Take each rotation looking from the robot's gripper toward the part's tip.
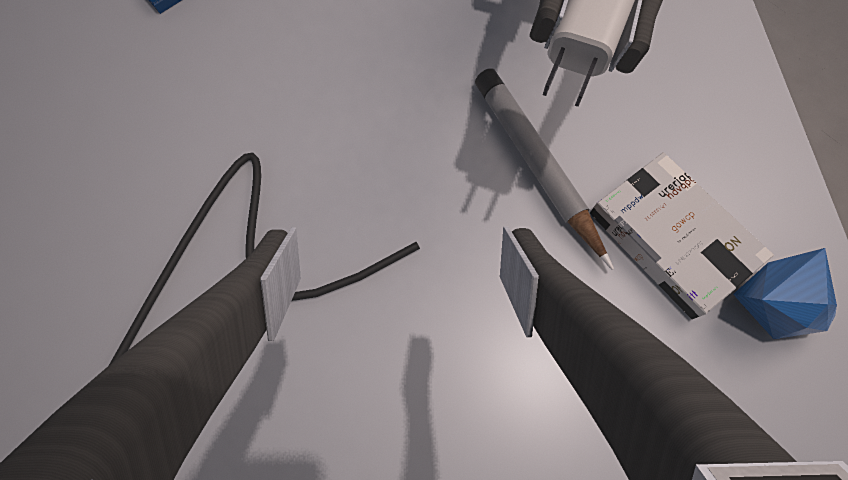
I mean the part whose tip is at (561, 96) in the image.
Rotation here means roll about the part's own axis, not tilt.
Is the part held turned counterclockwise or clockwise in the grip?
Clockwise

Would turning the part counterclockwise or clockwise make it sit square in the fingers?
Counterclockwise
